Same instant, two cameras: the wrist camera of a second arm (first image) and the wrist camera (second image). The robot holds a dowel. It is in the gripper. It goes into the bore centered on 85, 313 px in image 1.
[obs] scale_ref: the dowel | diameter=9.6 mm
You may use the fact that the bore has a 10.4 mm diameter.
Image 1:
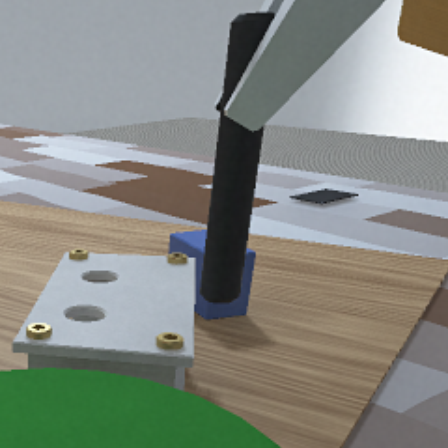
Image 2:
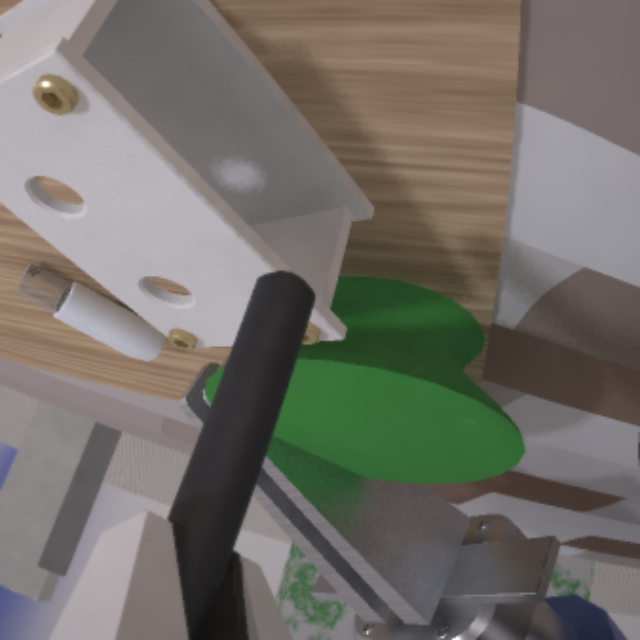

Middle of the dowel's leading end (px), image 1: [218, 299]
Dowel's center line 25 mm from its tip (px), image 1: [231, 198]
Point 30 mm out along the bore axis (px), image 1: [89, 198]
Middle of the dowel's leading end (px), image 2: [288, 283]
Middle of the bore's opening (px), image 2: [166, 293]
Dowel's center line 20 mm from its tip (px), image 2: [249, 398]
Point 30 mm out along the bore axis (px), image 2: [110, 435]
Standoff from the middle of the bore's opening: 4.3 mm
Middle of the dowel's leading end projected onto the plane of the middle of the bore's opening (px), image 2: [294, 260]
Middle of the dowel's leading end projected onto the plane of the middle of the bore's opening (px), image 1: [216, 315]

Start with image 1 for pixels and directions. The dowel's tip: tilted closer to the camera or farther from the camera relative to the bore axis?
Closer

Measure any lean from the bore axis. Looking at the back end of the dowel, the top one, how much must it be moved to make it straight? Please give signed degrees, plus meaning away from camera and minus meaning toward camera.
-2°

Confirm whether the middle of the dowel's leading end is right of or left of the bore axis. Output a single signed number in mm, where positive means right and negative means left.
32.9

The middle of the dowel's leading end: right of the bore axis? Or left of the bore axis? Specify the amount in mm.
32.9 mm right
